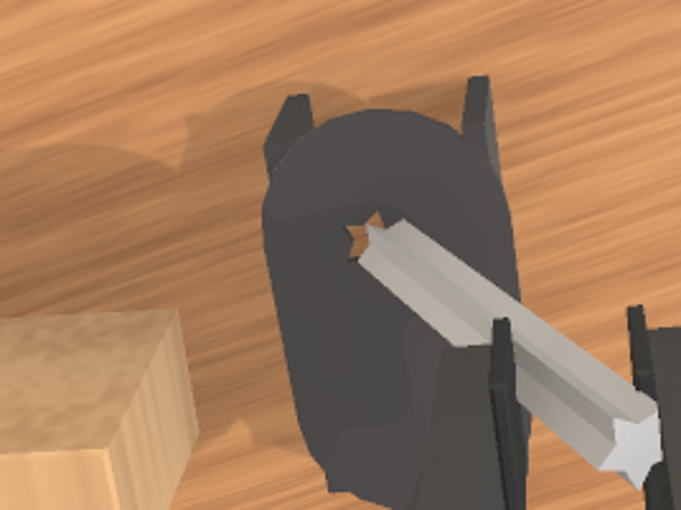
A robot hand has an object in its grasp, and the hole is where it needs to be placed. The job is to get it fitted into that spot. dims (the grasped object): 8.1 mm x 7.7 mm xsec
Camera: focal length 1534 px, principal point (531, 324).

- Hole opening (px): (371, 241)
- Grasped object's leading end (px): (386, 247)
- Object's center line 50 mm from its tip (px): (544, 373)
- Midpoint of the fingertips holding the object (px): (575, 382)
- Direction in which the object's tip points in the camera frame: [-0.40, -0.30, 0.87]
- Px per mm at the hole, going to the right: 7.7
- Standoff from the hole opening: 2.7 mm
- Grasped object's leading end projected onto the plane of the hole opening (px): (388, 239)
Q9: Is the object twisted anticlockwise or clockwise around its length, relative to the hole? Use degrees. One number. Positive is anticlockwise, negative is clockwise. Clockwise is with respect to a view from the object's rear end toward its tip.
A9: -24
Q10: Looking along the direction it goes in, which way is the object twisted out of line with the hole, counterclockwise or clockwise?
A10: It's twisted 24° clockwise out of line.
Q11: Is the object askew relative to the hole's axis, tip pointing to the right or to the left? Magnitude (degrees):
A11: Left, 21°
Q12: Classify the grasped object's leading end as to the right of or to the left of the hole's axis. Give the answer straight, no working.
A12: Right
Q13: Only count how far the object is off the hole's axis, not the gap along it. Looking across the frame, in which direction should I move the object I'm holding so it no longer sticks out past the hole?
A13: To the left.
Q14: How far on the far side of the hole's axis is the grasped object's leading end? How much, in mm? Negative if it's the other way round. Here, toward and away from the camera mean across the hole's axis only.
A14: -0.8
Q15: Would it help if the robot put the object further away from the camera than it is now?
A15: Yes
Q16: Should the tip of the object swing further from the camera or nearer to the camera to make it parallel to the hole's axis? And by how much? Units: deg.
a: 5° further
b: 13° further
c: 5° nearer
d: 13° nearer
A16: d
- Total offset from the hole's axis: 2.2 mm
